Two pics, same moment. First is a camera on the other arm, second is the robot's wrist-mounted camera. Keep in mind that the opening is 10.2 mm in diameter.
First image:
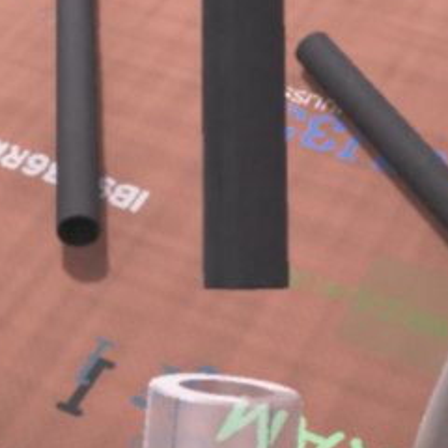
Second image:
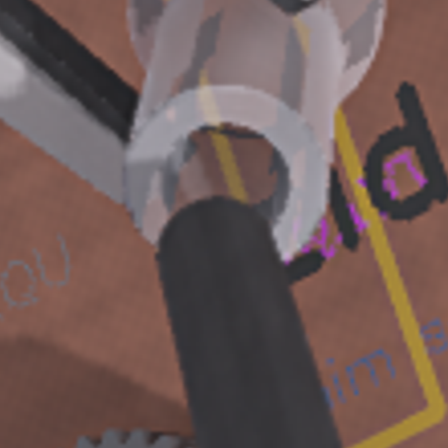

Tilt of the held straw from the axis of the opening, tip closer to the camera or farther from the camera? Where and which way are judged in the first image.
closer
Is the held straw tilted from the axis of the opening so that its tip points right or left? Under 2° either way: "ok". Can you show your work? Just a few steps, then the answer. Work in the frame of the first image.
Tip at (246, 288)
20 mm back along its center line: (244, 101)
If it were straight, that would be at (262, 99)
The difference has a component of 18.5 px left
At about 9.38 px/mm, that's 18.5 / 9.38 = 2.0 mm
Its back end leans asin(2.0 / 20) = 6° that way, so its tip points right
So: right
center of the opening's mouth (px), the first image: (225, 387)
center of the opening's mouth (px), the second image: (225, 184)
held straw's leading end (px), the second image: (216, 253)
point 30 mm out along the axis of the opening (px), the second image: (198, 339)
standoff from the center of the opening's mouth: 10.5 mm
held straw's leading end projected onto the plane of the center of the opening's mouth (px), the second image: (224, 202)
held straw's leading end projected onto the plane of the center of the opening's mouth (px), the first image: (237, 387)
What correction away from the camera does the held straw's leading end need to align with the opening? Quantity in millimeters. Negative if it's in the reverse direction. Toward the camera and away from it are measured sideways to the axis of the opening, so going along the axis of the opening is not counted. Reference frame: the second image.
-1.5
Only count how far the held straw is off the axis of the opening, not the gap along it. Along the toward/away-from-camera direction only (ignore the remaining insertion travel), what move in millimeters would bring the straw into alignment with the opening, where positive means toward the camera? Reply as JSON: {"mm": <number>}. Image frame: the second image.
{"mm": 1.5}
